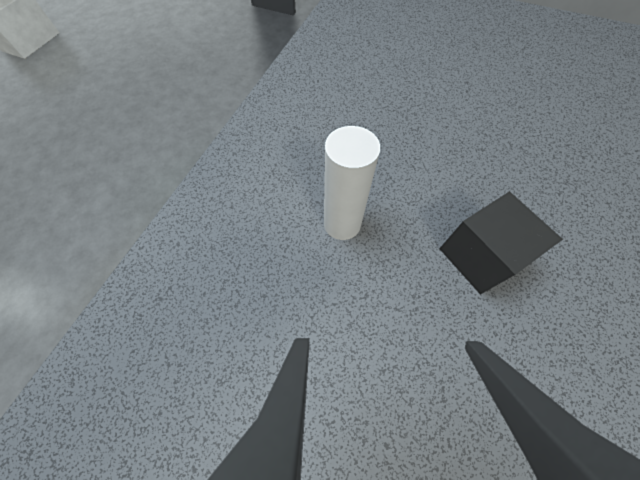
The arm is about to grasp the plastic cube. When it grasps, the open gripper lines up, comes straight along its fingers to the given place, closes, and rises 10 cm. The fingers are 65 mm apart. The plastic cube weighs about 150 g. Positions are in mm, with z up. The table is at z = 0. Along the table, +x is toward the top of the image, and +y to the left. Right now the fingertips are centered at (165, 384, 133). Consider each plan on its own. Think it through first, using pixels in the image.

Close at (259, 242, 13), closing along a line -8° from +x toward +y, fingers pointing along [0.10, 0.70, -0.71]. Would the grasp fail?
Open fingertips: (510, 286) and (500, 221)
Their height above the table: 13 mm
Way in: clear.
The fingers overlap it by 32 mm from their tips.
They meet a corner or a slope.
That's too steep for friction to hold.
Answer: Yes

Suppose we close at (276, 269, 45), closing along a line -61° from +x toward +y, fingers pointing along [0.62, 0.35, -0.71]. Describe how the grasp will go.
Open fingertips: (459, 235) and (516, 202)
Their height above the table: 45 mm
Way in: clear.
The fingers overlap it by 15 mm from their tips.
Width at the pads: 54 mm
Once gripped, the pads press on it head-on.
Weight: about 150 g
Center of mass: (494, 244)
The pads can hold that.
Answer: It's held firmly, and lifts cleanly.

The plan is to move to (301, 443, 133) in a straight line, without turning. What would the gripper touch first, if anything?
Path of the gripper's tip: (387, 343) to (269, 112)
Height above the table: 133 mm to 133 mm
Nothing is in the way.
Answer: Nothing

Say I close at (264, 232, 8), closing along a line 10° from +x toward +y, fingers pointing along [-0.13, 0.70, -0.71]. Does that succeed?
Open fingertips: (495, 219) and (527, 281)
Their height above the table: 8 mm
Way in: clear.
The fingers overlap it by 14 mm from their tips.
They meet a corner or a slope.
That's too steep for friction to hold.
Answer: No.

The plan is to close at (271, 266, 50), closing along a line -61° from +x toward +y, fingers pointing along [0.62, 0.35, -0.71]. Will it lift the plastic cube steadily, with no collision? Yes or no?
Open fingertips: (466, 238) and (525, 205)
Their height above the table: 50 mm
Way in: clear.
The fingers overlap it by 9 mm from their tips.
Width at the pads: 54 mm
Once gripped, the pads press on it head-on.
Weight: about 150 g
Center of mass: (494, 244)
The pads can hold that.
Answer: Yes

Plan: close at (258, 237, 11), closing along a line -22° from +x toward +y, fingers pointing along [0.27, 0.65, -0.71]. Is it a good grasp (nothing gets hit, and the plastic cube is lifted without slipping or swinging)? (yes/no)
Open fingertips: (504, 285) and (513, 225)
Their height above the table: 11 mm
Way in: clear.
The fingers overlap it by 27 mm from their tips.
They meet a corner or a slope.
That's too steep for friction to hold.
Answer: no
